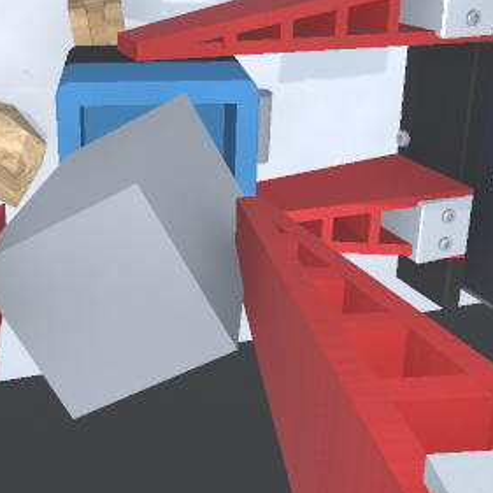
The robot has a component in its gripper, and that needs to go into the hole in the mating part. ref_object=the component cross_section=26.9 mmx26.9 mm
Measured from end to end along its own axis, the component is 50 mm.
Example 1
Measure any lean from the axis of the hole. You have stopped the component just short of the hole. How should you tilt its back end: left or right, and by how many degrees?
Right, 12°
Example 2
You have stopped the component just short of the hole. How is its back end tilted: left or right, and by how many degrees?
Left, 12°
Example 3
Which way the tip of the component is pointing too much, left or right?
It points too much to the right.
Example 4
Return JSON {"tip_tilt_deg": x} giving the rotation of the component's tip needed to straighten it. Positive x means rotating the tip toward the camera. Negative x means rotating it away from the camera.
{"tip_tilt_deg": 2}
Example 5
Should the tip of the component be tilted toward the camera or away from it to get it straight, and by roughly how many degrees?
Toward the camera, 2°
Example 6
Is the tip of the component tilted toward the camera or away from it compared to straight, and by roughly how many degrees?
Away from the camera, 2°
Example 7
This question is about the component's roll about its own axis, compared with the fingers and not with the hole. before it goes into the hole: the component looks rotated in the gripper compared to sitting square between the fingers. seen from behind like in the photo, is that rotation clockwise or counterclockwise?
counterclockwise
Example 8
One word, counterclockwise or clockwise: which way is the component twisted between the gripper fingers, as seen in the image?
counterclockwise
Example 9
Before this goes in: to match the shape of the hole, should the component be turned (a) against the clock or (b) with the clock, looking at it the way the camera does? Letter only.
b
